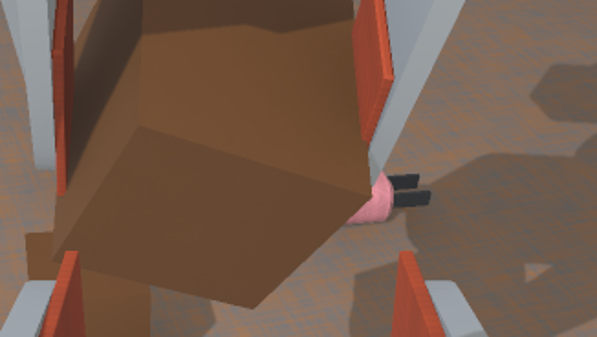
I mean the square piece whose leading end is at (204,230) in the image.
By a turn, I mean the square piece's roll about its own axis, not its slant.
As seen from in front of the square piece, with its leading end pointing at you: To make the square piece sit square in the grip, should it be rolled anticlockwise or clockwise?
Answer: Anticlockwise
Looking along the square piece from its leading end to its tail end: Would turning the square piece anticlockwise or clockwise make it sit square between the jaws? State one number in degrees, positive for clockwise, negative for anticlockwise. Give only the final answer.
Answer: -20
